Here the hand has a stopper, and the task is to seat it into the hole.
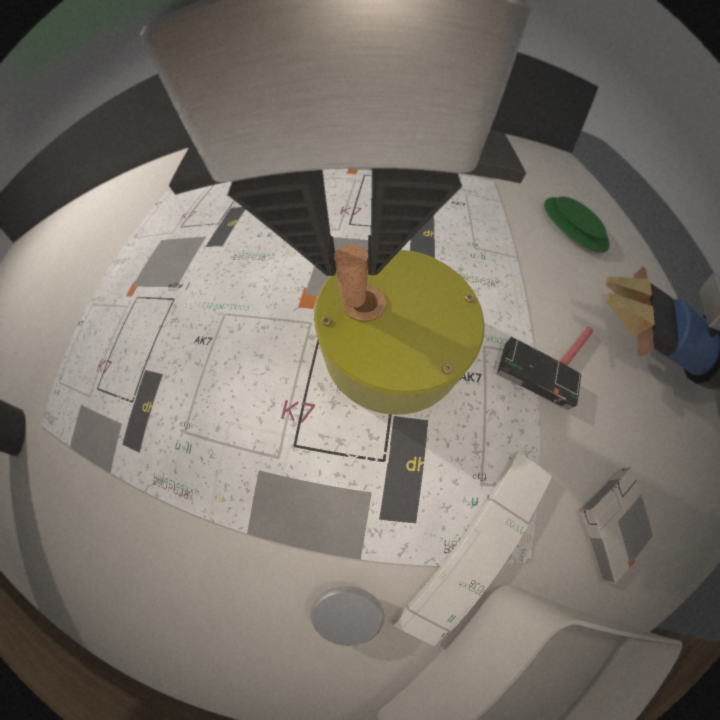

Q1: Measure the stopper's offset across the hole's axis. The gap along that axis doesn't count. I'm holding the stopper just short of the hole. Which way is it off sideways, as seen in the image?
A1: Left.
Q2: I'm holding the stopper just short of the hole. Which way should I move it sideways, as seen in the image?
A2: Right.
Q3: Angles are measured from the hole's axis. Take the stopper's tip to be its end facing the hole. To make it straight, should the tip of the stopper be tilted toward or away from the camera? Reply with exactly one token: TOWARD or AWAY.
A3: AWAY
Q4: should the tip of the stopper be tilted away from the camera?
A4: yes
